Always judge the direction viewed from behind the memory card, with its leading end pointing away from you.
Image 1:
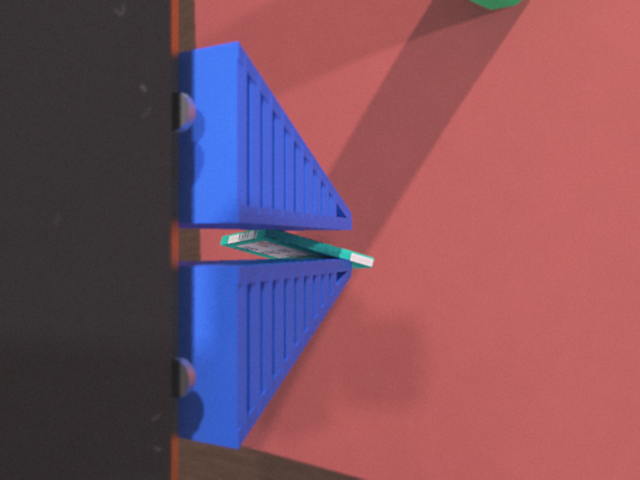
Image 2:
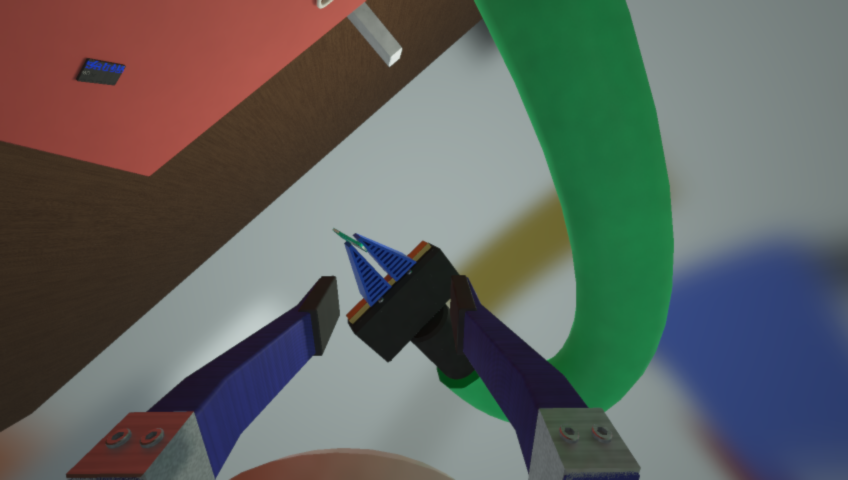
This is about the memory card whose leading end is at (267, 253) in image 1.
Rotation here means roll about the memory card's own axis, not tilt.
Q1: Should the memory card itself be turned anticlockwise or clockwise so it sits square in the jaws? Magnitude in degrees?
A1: Anticlockwise, 15°

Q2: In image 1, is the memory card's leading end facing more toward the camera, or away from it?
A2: Away
